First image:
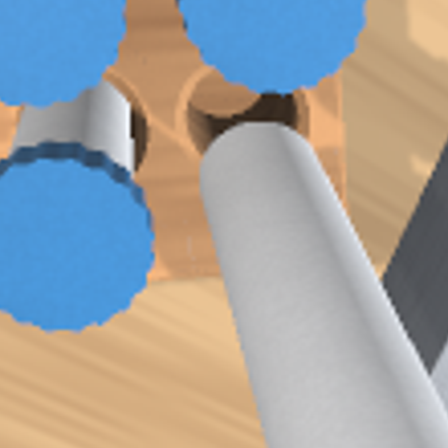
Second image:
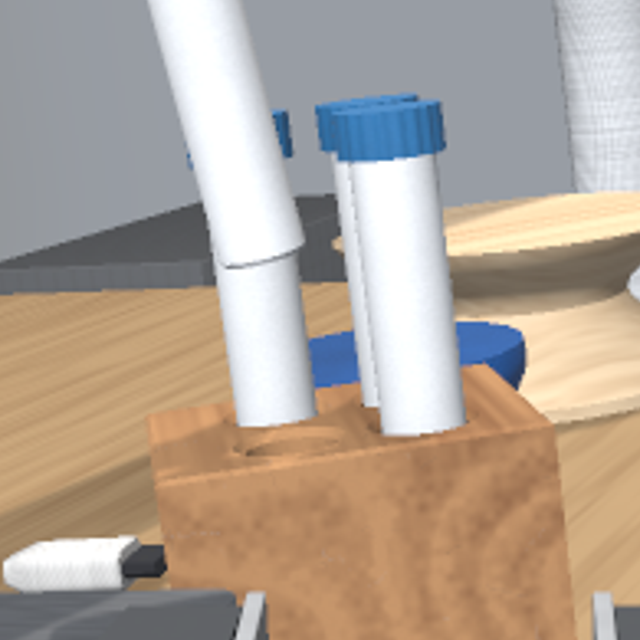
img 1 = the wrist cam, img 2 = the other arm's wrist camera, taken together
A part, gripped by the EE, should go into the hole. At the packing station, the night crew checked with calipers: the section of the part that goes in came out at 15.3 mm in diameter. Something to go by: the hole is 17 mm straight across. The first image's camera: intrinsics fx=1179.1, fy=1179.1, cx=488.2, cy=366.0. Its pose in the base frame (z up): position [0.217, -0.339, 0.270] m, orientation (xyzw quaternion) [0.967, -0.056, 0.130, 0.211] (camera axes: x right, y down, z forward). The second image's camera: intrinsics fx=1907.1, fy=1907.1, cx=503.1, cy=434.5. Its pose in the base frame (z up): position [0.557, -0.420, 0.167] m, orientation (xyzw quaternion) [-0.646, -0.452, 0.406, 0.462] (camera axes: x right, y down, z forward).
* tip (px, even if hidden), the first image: (259, 176)
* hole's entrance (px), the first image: (243, 121)
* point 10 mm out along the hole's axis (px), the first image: (250, 136)
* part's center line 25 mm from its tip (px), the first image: (291, 261)
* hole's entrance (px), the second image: (290, 440)
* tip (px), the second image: (263, 257)
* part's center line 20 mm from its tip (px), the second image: (233, 144)
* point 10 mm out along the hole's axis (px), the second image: (282, 386)
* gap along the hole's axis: 32.8 mm
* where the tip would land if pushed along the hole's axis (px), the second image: (289, 439)
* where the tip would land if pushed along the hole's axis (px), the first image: (236, 122)

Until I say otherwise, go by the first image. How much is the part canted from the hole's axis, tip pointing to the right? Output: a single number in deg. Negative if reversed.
-1.5

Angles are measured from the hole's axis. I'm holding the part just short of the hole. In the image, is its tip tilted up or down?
Up

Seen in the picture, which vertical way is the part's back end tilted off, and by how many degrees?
Down, 7.1°

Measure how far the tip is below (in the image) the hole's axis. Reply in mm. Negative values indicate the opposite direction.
0.0

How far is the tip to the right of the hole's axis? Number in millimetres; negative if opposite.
-1.1

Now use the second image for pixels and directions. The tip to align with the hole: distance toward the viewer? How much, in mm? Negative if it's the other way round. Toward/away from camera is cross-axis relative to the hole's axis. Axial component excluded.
1.1
